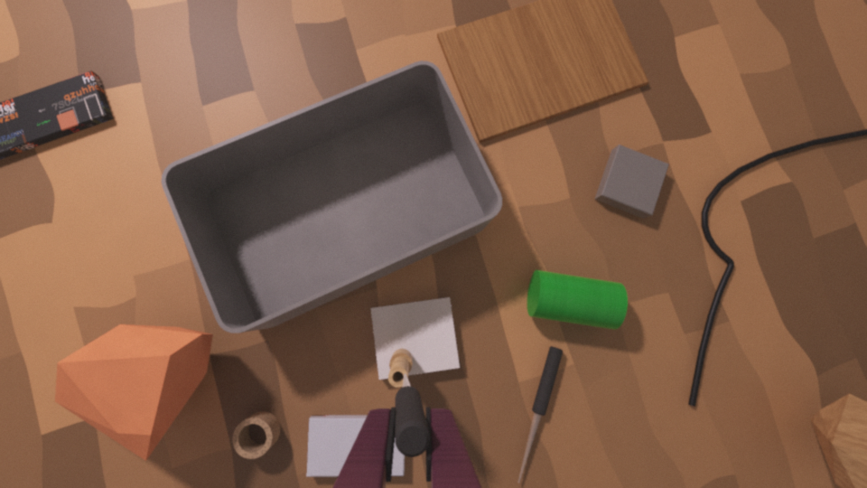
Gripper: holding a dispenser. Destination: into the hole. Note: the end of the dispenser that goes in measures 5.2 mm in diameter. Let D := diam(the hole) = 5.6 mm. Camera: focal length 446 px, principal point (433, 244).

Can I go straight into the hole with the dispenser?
Not yet. Tilt the dispenser's rear end 2° left, pivoting on its tip. Move the dispenser 3.8 mm left and 3.5 mm down in the image. Then slide it straight in.

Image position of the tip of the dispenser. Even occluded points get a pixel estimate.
(405, 374)

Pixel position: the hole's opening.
(397, 377)

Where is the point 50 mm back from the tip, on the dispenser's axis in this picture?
(408, 400)

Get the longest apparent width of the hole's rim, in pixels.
12 px

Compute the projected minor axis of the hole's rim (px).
11 px

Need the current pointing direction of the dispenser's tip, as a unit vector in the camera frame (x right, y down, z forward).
[-0.08, 0.10, 0.99]

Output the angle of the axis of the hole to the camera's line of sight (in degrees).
9°

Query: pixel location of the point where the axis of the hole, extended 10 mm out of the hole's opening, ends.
(397, 380)

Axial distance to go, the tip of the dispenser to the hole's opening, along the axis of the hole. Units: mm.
Can't tell exactly when looking along the axis: probably 0 to 23 mm. A side view would settle it.

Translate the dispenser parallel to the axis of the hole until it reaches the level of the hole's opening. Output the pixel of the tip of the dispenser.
(405, 369)

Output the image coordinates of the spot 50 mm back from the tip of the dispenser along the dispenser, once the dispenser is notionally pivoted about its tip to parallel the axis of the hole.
(402, 396)

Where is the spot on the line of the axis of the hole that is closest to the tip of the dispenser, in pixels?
(396, 382)
